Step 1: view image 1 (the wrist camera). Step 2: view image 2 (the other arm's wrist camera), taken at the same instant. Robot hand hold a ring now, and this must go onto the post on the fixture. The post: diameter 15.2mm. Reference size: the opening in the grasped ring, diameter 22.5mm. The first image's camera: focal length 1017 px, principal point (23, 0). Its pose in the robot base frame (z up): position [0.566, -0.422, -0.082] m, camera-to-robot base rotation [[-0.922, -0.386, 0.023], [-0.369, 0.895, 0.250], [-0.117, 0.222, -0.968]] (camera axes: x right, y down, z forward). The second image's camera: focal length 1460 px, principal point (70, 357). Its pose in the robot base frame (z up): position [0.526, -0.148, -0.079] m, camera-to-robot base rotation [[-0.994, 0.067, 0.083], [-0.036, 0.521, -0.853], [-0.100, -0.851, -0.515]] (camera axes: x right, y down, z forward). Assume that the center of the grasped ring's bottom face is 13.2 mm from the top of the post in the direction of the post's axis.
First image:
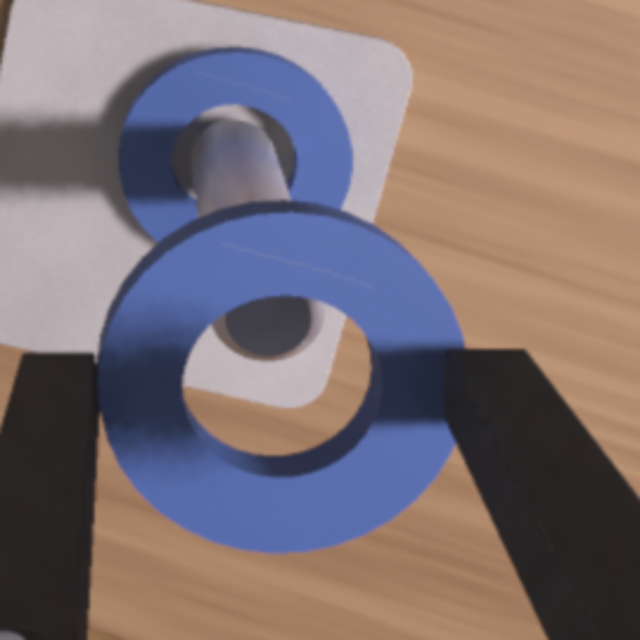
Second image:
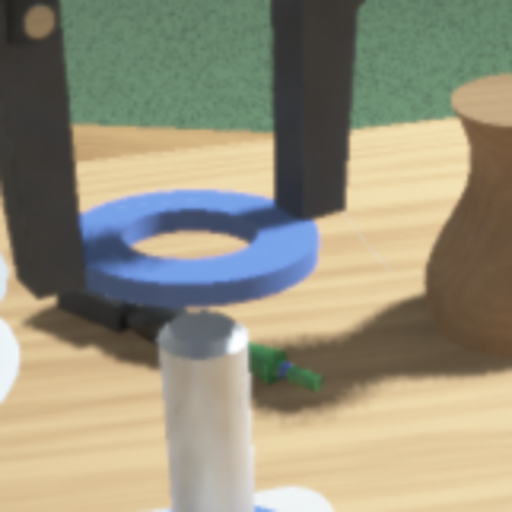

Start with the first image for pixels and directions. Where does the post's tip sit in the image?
(268, 318)

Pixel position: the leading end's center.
(274, 368)

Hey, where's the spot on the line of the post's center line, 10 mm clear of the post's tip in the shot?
(277, 361)

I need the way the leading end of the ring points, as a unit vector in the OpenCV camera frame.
[0.04, -0.16, 0.99]

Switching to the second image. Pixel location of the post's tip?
(201, 326)

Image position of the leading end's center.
(190, 257)

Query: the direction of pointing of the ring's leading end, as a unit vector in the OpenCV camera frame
[0.04, 0.90, 0.44]

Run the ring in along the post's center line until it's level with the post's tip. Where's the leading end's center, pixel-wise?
(194, 325)

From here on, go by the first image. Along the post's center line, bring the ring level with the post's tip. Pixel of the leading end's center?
(262, 310)

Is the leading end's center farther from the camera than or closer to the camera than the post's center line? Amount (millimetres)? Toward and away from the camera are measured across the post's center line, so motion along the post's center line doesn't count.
1.2 mm closer

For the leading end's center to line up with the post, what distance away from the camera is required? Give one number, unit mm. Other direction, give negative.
1.2

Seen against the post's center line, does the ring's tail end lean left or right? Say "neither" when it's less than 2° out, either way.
Right

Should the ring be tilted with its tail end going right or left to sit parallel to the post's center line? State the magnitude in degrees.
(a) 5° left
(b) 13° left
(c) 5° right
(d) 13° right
a

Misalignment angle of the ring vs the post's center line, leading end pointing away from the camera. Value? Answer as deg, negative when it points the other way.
2
